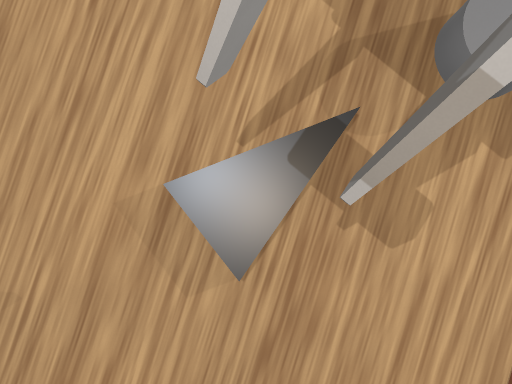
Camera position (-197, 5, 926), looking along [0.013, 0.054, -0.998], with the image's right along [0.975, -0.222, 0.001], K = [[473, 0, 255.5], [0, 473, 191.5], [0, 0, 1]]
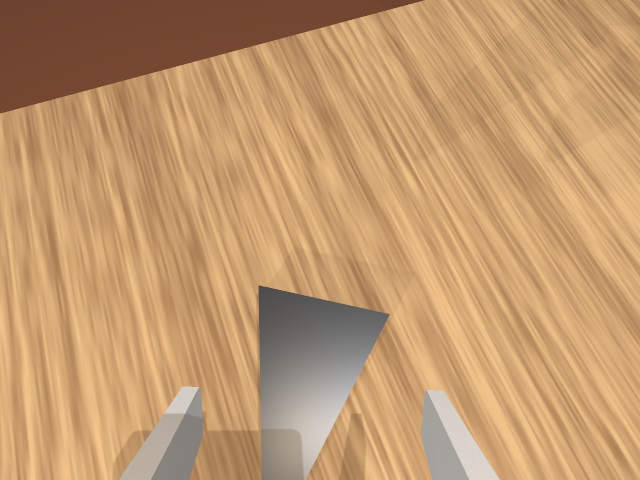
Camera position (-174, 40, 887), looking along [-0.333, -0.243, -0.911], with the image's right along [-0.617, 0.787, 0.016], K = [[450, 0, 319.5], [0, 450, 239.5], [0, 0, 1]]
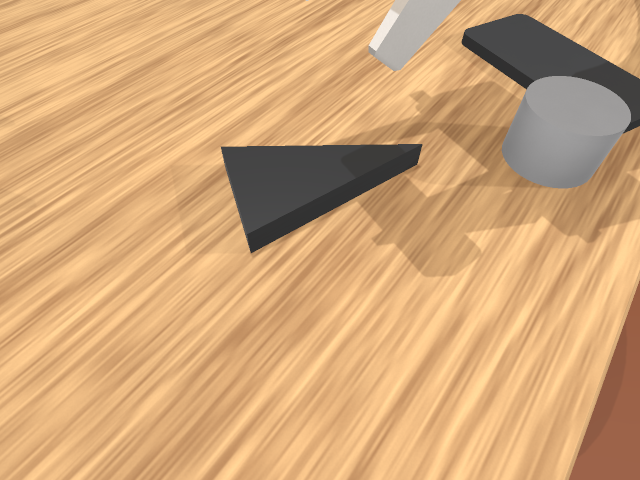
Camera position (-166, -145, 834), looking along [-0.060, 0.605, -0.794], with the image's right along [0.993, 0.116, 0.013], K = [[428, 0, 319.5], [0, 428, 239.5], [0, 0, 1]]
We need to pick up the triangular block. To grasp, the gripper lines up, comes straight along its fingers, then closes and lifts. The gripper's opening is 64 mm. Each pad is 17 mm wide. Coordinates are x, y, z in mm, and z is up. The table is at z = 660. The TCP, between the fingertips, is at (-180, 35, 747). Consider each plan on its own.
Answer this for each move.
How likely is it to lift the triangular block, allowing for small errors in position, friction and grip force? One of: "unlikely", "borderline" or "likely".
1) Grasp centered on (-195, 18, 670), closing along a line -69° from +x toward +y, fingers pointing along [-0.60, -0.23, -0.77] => likely
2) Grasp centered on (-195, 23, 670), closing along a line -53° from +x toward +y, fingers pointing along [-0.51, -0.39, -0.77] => likely
